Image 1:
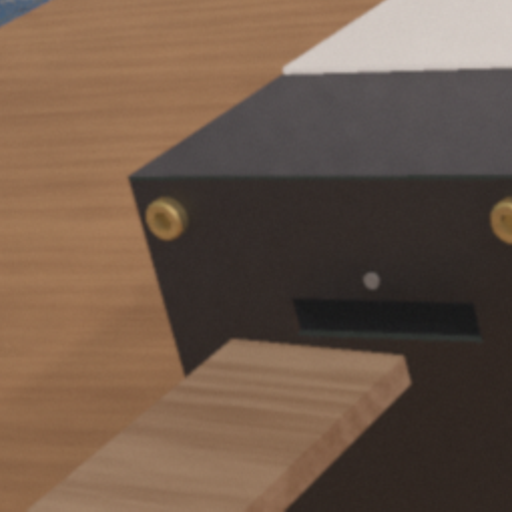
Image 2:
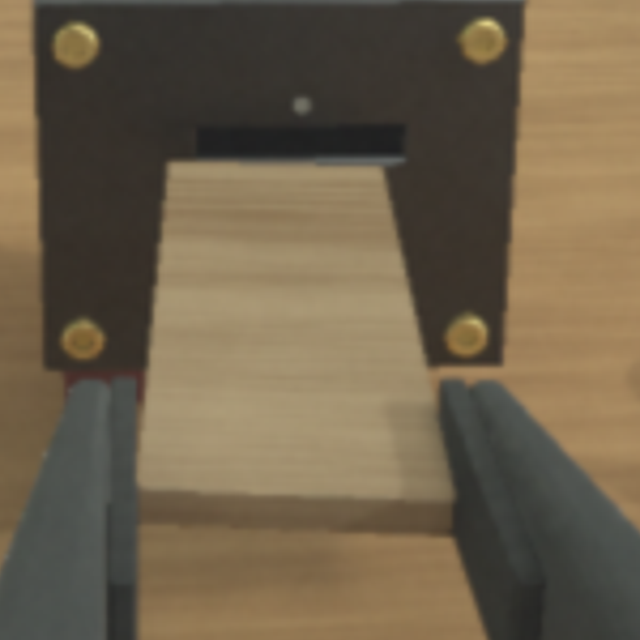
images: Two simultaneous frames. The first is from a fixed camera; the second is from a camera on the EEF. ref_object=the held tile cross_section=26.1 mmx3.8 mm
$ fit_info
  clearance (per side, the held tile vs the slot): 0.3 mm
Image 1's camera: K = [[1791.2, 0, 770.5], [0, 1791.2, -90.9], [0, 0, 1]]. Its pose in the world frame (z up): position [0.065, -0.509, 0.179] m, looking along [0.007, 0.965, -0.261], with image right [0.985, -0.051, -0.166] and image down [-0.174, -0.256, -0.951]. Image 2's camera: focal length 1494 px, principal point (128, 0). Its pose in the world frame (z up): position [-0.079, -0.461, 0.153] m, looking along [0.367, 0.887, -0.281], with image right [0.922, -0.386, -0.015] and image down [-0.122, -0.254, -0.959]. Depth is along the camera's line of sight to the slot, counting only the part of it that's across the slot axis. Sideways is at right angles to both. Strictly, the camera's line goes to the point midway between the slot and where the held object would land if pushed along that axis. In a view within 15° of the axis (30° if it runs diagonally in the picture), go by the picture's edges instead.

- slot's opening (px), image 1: (382, 319)
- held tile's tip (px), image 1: (320, 359)
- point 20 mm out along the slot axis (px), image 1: (289, 407)
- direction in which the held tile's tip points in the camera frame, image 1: [0.39, -0.34, 0.86]
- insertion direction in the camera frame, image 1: [0.34, -0.30, 0.89]
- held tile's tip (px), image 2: (274, 177)
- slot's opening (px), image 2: (300, 144)
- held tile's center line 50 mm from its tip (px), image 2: (288, 407)
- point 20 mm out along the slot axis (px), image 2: (318, 209)
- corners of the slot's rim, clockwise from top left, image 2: (197, 129), (405, 127), (404, 159), (197, 161)
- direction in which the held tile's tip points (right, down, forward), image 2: [0.07, -0.31, 0.95]
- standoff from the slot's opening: 8 mm
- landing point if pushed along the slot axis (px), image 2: (269, 152)
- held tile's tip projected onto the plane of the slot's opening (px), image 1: (356, 325)
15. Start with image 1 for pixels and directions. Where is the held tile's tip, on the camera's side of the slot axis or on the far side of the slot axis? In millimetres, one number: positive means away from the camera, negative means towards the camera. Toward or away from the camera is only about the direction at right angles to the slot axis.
4
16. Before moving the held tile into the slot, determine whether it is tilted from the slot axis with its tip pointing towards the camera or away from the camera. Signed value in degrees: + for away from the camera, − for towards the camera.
-4
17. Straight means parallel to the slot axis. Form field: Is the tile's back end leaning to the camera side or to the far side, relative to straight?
The back end leans 4° to the far side.
